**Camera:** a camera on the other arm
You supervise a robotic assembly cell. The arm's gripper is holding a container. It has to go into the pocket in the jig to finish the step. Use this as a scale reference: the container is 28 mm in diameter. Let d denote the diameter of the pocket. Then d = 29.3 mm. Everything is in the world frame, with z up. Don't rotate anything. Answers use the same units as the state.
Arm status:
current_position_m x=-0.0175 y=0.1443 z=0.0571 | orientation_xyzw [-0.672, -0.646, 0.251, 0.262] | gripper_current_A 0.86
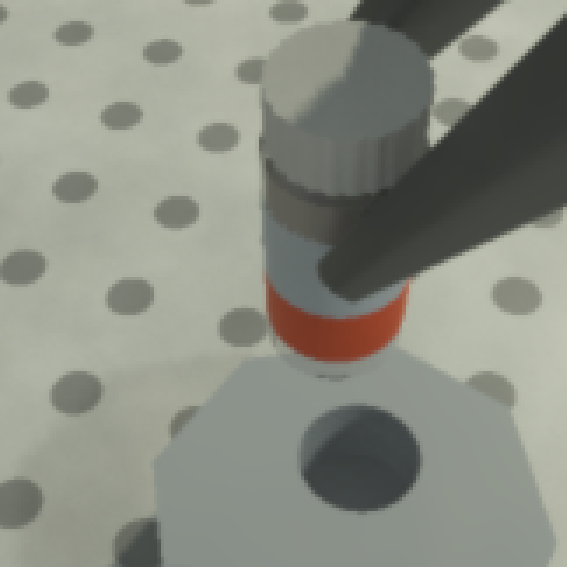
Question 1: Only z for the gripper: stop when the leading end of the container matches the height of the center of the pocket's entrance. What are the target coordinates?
x=-0.0175 y=0.1443 z=0.0150

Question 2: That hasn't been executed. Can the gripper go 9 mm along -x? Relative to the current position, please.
x=-0.0090 y=0.0000 z=0.0000
